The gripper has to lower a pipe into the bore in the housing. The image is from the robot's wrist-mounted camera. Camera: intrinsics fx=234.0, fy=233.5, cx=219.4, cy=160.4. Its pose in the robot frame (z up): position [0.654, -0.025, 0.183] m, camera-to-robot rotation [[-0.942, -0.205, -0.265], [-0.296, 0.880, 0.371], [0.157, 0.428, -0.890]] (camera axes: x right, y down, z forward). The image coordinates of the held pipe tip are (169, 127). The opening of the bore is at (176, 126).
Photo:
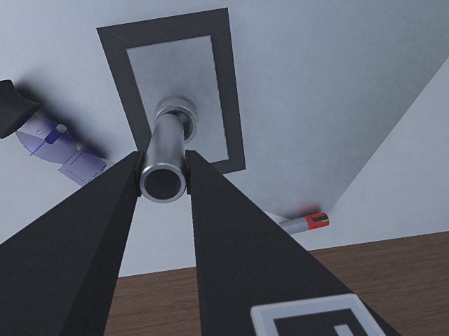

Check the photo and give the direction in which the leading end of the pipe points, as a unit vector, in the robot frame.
[0.00, 0.00, -1.00]
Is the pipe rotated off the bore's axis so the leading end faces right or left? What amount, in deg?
0.0 deg
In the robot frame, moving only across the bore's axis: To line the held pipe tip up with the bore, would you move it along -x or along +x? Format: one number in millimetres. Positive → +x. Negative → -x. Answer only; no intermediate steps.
-3.8
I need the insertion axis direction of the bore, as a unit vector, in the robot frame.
[0.00, 0.00, -1.00]
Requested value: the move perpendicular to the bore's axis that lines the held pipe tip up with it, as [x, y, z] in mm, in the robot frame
[-3.8, -0.9, 0.0]
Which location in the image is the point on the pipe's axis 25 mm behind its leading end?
(167, 141)
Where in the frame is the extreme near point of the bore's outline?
(177, 112)
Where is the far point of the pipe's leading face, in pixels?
(168, 140)
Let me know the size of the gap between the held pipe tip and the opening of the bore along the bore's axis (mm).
1.1 mm
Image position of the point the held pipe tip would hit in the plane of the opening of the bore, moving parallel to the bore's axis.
(169, 126)
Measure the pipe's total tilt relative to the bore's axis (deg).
0.0 deg
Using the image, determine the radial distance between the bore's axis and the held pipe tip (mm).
4.0 mm
